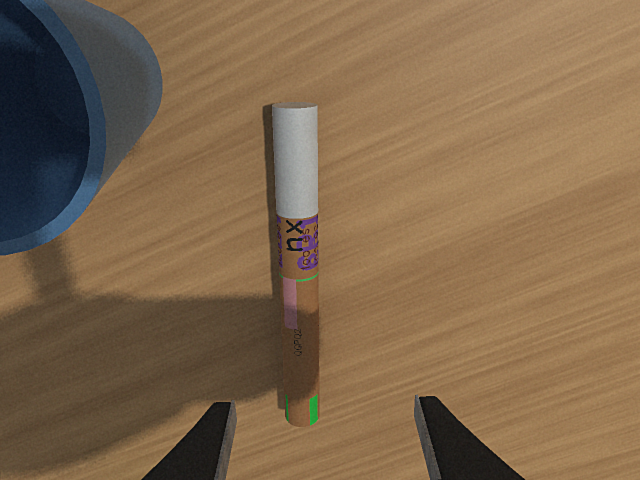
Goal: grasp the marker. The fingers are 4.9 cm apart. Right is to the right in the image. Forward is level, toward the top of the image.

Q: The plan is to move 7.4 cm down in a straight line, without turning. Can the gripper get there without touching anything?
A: Yes.
